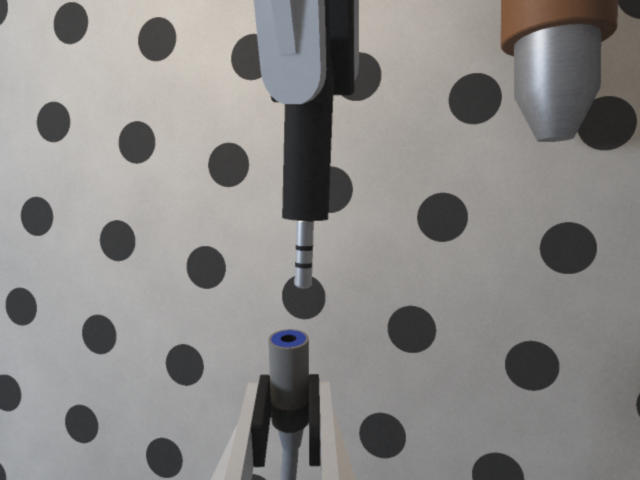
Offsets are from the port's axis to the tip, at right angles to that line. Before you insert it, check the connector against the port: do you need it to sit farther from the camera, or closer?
Farther
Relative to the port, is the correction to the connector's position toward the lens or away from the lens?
Away from the lens
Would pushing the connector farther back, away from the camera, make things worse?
No
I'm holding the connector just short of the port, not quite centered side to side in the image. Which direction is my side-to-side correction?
Leftward.
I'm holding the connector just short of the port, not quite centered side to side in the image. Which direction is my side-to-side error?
Rightward.
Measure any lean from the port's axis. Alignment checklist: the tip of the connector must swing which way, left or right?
right
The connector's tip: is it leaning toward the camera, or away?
toward
